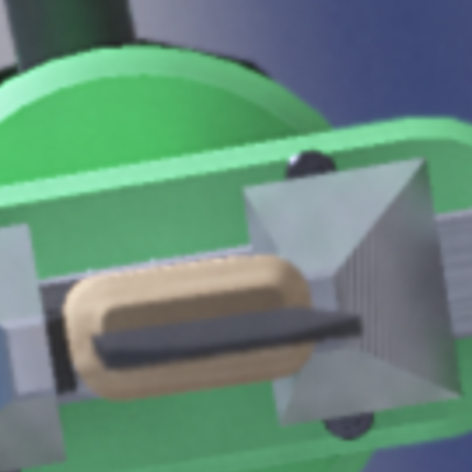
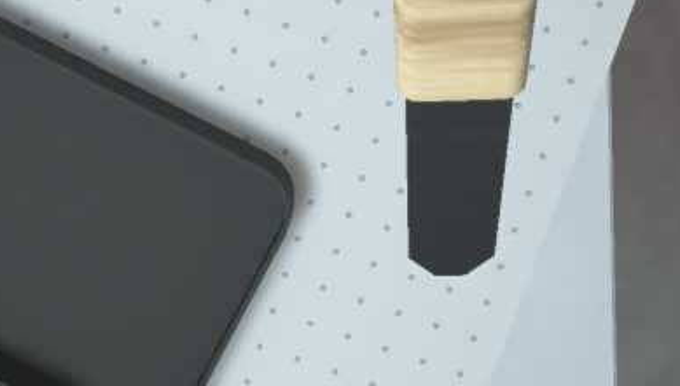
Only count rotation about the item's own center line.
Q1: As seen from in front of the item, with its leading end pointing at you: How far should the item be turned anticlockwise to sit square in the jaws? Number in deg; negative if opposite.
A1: 1
